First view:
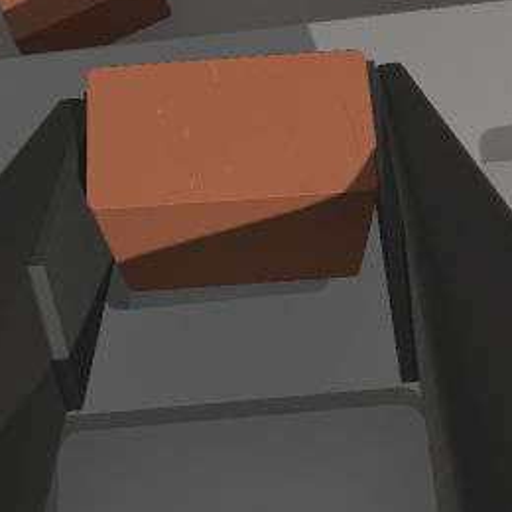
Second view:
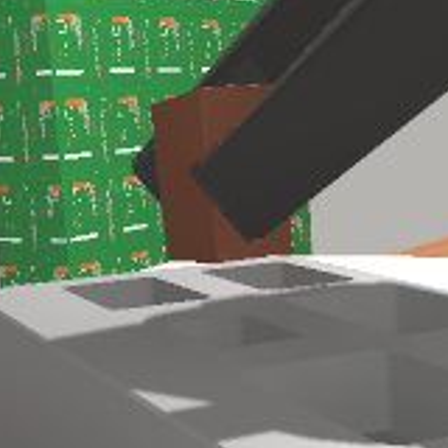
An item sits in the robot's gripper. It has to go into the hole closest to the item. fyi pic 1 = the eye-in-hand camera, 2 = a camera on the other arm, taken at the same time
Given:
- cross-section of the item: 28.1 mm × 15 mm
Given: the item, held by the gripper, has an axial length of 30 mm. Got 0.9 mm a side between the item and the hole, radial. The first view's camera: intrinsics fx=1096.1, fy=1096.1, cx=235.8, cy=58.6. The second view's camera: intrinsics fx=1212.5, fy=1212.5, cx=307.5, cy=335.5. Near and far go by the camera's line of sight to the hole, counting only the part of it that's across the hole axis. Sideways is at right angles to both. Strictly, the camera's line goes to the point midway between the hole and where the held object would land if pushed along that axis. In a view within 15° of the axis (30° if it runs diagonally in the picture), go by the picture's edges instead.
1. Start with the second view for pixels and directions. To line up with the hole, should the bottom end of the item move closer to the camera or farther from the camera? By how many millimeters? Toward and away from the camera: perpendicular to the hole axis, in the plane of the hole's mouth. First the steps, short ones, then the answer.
The second view: lower end at (228, 257), hole at (231, 330)
The first view: lower end at (240, 224), hole at (213, 239)
Let g be the gap along the axis, d the offset away from the second view's camera, and s the offset to the right in the second view
s ≈ 0.3 mm
In the second view it looks 13.7 mm out along the axis: 0.98 g + 0.19 d = 13.7
In the first view it looks 0.1 mm out along the axis: 0.32 g - 0.68 d - 0.66 s = 0.1
Solving: g = 12.9 mm, d = 5.6 mm
Answer: closer, 5.6 mm

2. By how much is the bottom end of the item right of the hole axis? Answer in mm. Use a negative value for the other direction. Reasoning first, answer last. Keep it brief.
Lower end at (228, 257), hole at (231, 330)
Gap along the axis ≈ 12.9 mm
Pushed straight in, it lands at (232, 324)
Its miss has a component of 1.4 px right
Scale that way ≈ 5.31 px/mm
Offset = 1.4 / 5.31 = 0.3 mm
Answer: 0.3

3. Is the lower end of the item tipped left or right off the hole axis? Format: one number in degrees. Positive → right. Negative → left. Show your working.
Lower end at (228, 257)
30 mm back along its center line: (210, 97)
If it were straight, that would be at (218, 96)
The difference has a component of 7.3 px left
At about 5.41 px/mm, that's 7.3 / 5.41 = 1.3 mm
Its back end leans asin(1.3 / 30) = 2° that way, so its lower end points right
Answer: 2

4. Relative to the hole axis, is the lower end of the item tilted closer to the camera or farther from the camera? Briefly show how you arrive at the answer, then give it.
If it were straight, the item would be seen about 83° from end-on
It's seen about 87° from end-on
Its back end leans 87 - 83 = 4° farther from the camera, so its lower end points closer to the camera
Answer: closer

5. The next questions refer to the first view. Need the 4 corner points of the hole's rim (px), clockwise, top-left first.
(104, 191), (318, 168), (330, 290), (106, 311)

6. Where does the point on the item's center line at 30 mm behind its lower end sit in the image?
(229, 128)

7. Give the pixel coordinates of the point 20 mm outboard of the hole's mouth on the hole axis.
(188, 191)

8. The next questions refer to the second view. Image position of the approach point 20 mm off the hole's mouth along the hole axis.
(224, 223)

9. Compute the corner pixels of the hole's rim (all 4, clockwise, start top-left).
(162, 324), (241, 313), (307, 336), (220, 349)

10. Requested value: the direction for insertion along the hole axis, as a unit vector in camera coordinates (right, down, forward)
[0.05, 0.98, 0.20]

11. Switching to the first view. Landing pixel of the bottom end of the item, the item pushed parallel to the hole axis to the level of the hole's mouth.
(252, 252)
